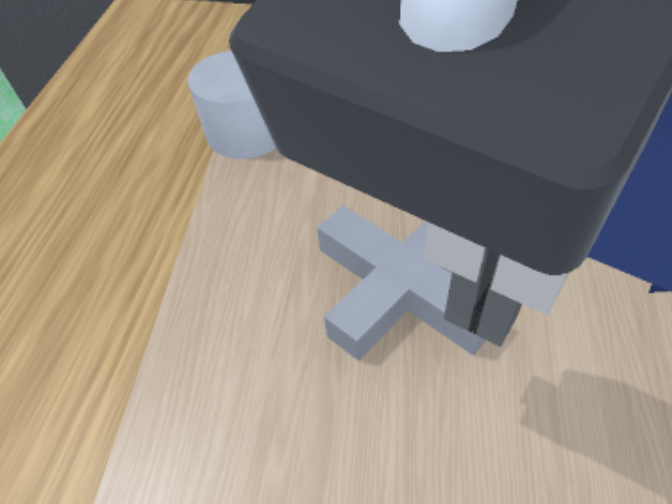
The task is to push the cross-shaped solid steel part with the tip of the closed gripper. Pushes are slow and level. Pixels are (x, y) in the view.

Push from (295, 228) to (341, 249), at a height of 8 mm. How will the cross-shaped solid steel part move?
It slides along with almost no turn.

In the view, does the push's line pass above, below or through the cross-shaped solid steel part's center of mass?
Through it

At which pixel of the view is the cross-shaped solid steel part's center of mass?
(404, 276)

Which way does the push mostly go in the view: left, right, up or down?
right
